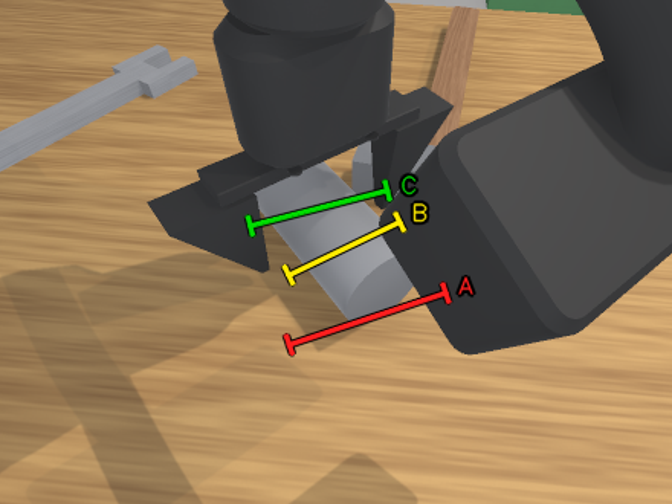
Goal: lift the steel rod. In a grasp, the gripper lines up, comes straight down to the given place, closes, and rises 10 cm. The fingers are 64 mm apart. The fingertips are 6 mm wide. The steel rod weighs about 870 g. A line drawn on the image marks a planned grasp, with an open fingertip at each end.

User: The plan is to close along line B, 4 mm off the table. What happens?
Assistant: It's held firmly, and lifts cleanly.
